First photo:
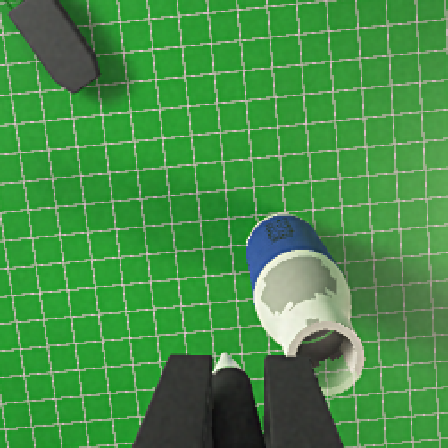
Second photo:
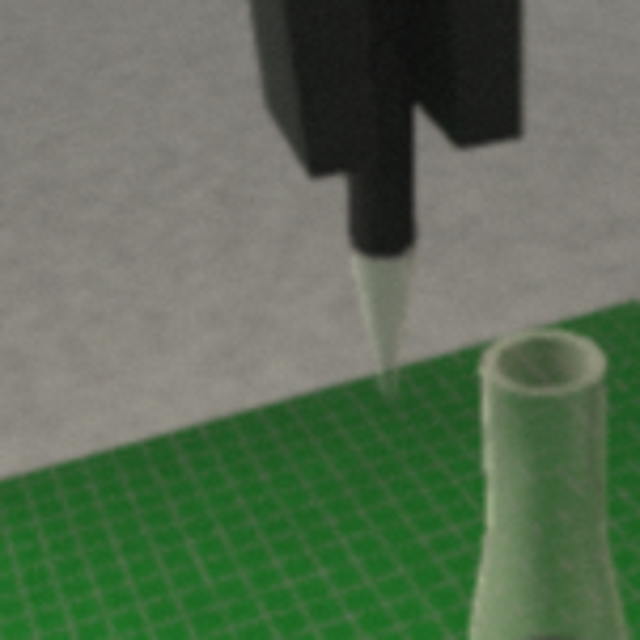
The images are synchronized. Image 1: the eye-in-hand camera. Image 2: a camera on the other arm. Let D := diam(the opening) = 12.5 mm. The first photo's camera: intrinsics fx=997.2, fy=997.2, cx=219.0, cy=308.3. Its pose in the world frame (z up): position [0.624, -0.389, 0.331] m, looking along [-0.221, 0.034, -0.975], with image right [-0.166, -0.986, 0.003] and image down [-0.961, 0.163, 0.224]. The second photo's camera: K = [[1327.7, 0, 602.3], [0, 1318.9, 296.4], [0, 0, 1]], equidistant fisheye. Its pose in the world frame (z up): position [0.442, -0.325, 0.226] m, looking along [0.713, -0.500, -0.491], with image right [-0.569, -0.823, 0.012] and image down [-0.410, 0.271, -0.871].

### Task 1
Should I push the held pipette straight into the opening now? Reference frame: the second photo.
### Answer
Not yet. Shift the held pipette 20 mm to the right and 6 mm further from the camera. Then slide it straight in.
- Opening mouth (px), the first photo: (325, 359)
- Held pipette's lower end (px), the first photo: (224, 356)
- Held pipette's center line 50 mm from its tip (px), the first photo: (238, 443)
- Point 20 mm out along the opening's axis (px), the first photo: (337, 388)
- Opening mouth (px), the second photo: (543, 361)
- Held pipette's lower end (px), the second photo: (389, 393)
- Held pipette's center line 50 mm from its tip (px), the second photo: (377, 4)
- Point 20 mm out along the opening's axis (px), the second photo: (541, 223)
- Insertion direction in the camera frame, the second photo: [-0.01, 0.87, 0.49]
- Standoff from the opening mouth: 0 mm
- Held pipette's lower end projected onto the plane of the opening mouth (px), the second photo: (389, 394)
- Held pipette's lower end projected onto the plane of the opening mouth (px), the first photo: (224, 356)

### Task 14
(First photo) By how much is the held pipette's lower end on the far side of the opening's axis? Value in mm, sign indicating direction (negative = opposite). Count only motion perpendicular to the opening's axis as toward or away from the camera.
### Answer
-5

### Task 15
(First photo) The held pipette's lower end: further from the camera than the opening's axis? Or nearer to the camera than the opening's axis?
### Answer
Nearer

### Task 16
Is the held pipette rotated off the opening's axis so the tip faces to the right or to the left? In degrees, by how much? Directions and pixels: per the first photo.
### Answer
Left, 2 degrees

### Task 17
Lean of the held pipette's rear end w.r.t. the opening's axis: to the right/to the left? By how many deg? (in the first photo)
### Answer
Right, 2 degrees
